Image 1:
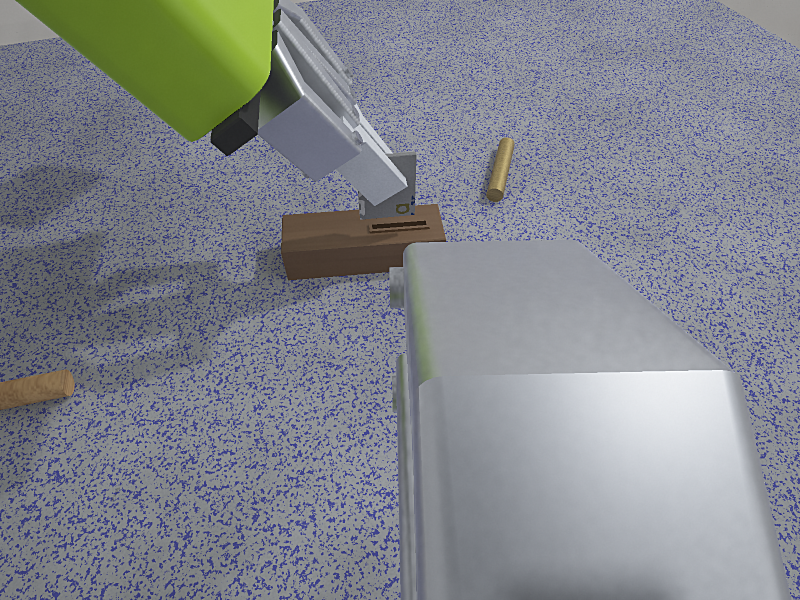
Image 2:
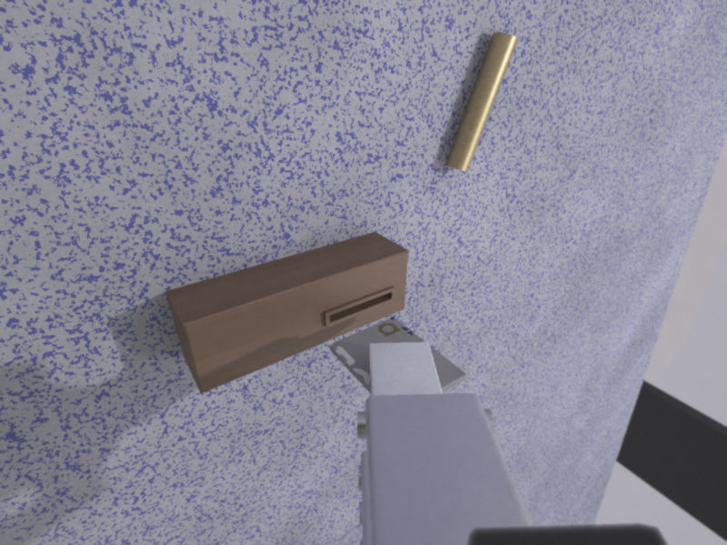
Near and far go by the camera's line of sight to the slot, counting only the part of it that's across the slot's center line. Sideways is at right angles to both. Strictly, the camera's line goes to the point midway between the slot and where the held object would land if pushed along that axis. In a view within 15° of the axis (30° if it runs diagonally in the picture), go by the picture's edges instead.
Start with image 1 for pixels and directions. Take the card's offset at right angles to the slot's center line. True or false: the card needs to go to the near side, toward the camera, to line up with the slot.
False
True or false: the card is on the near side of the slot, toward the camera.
True
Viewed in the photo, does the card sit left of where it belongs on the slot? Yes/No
Yes
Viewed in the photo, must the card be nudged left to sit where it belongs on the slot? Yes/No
No
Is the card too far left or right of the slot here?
left
